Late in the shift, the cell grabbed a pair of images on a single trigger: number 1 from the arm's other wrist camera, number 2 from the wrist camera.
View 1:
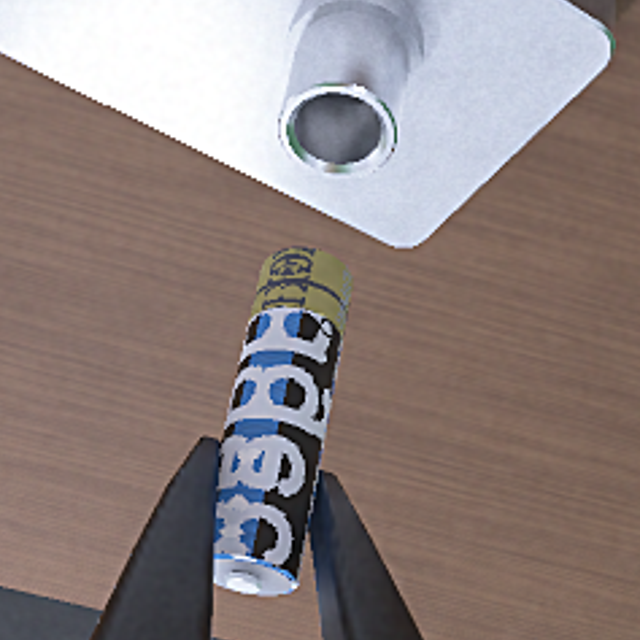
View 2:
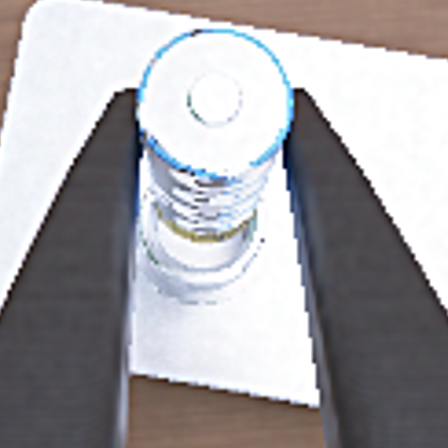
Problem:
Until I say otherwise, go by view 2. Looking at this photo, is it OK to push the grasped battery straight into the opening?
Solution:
Yes. It's lined up and straight, so push it straight in.
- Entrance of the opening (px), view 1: (336, 135)
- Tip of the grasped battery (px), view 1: (307, 277)
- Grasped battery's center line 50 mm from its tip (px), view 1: (244, 577)
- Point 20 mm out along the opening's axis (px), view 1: (317, 228)
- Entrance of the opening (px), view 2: (202, 219)
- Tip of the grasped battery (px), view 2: (205, 190)
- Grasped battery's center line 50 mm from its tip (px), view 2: (214, 101)
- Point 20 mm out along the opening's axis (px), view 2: (204, 201)
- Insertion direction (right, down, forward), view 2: [0.01, 0.16, 0.99]
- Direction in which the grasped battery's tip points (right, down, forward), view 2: [0.01, 0.17, 0.99]
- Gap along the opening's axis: 29.7 mm
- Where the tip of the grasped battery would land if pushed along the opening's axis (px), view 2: (202, 220)
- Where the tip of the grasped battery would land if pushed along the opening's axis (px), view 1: (336, 135)
